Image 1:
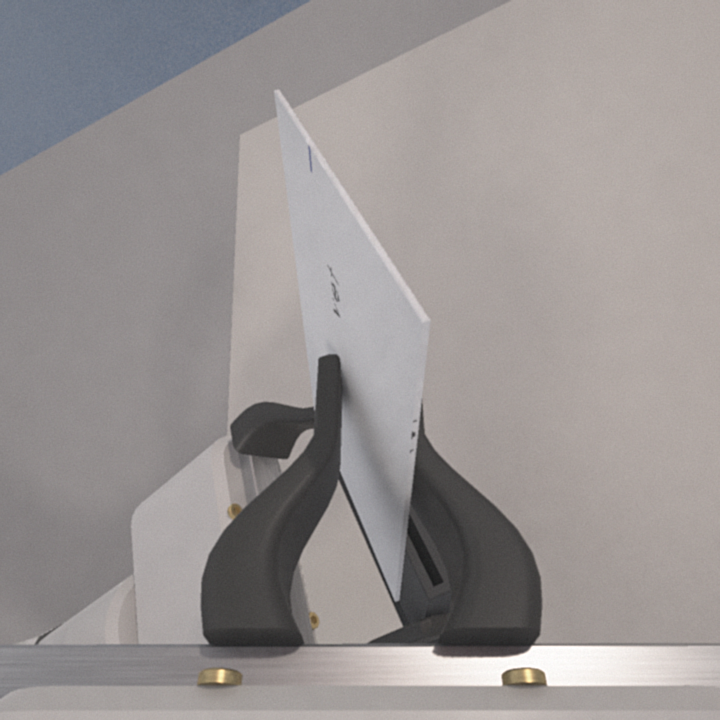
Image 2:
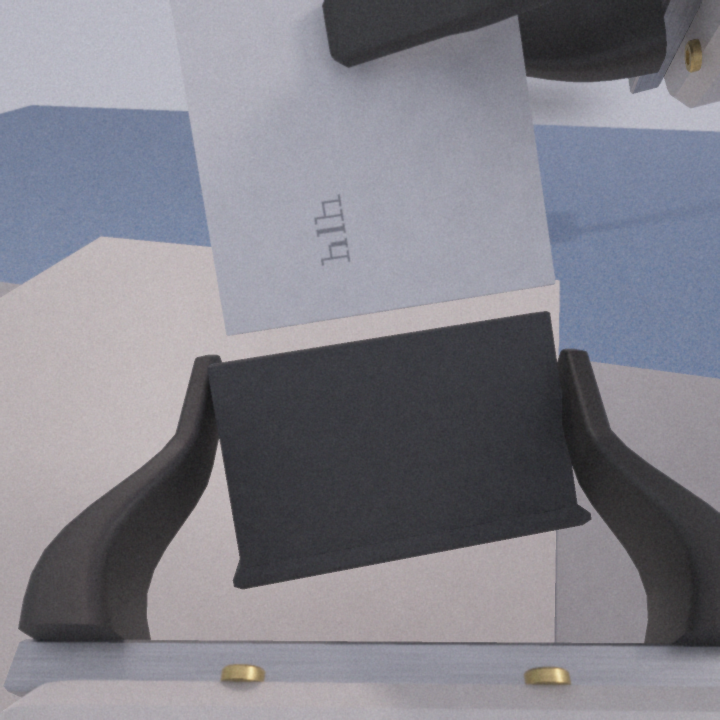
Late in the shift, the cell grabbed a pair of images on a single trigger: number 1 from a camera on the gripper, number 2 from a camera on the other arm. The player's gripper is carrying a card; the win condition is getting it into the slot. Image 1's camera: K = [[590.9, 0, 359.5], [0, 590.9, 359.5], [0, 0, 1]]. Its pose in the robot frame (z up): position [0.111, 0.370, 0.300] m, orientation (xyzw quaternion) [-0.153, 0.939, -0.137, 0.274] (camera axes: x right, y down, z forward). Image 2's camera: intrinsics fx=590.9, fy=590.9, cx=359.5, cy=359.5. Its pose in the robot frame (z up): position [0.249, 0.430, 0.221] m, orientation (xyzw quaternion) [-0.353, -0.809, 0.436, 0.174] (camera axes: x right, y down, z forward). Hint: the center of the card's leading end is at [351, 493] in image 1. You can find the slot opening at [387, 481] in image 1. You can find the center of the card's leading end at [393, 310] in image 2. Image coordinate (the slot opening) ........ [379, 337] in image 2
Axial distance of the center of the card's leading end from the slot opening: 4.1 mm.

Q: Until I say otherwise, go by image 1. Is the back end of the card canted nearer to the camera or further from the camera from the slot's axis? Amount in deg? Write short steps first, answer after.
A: If it were straight, the card would be seen about 27° from end-on
It's seen about 27° from end-on
Its back end leans 27 - 27 = 0°
=> 0°

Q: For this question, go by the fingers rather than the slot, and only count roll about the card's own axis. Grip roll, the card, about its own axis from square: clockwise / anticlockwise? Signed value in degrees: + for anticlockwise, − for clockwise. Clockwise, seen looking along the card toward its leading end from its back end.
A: 22

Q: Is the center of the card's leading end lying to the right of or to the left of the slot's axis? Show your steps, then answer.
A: Leading end at [351, 493], slot at [387, 481]
Gap along the axis ≈ 4.1 mm
Pushed straight in, it lands at [352, 501]
Its miss has a component of 35.3 px to the left
Scale that way ≈ 4.02 px/mm
Offset = 35.3 / 4.02 = 8.8 mm
=> left

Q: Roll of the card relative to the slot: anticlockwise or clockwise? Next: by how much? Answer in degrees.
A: clockwise, 1°

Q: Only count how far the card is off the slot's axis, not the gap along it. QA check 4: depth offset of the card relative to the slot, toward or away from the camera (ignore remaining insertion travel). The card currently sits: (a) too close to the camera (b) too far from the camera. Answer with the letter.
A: a

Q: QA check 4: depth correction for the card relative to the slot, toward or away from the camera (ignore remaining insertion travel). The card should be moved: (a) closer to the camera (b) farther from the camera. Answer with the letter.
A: b
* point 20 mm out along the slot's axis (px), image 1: [389, 438]
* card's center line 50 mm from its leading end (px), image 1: [344, 359]
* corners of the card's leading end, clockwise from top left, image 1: [315, 413], [318, 412], [396, 594], [392, 595]
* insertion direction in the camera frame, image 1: [0.01, 0.64, 0.77]
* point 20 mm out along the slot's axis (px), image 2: [362, 226]
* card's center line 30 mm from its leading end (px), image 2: [364, 123]
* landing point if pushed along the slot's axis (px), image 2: [397, 335]

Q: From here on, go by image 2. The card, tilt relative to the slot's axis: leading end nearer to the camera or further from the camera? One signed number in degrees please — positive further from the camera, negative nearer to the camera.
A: 0
